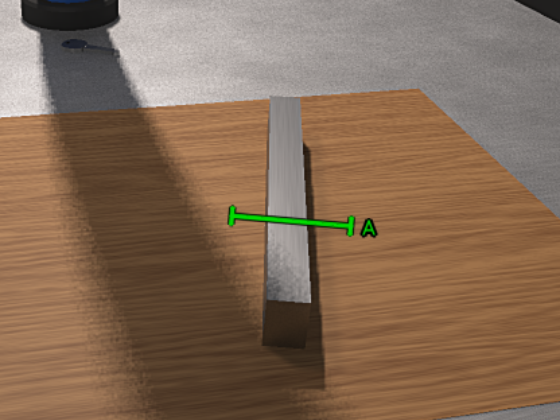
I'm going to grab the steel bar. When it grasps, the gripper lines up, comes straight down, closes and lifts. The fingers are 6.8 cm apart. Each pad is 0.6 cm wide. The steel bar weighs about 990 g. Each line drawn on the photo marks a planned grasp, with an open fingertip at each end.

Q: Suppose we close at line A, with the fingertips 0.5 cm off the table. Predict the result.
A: It's held firmly, and lifts cleanly.
